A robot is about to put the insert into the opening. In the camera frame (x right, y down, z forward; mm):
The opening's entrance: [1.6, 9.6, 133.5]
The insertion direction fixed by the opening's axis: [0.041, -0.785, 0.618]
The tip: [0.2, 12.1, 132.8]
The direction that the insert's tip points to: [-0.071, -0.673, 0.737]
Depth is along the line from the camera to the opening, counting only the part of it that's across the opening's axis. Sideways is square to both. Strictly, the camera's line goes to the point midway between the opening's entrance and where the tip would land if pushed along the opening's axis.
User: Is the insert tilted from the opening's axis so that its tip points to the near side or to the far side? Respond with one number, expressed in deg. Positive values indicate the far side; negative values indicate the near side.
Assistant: +10
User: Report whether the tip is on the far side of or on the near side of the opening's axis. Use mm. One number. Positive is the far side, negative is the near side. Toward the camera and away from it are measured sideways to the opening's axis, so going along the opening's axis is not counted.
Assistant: +1.0
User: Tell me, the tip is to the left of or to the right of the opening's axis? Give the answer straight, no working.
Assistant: left
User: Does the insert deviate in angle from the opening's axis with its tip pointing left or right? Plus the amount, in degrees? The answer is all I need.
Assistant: 6° left
